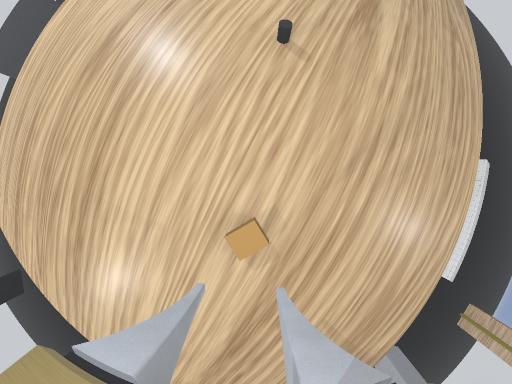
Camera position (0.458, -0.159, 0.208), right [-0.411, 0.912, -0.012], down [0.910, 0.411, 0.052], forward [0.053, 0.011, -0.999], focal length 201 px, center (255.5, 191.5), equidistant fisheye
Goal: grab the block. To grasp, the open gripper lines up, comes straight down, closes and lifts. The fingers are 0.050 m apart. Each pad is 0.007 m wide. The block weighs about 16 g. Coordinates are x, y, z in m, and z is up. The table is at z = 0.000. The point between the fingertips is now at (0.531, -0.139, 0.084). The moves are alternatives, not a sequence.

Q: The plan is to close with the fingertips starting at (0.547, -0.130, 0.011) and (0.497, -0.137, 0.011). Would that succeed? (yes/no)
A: no

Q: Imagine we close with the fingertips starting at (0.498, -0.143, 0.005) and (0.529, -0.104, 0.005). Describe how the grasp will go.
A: A finger hits the block on the way in.

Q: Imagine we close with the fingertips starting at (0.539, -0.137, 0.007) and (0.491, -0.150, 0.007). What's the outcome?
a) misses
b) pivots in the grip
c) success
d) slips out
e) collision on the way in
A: c
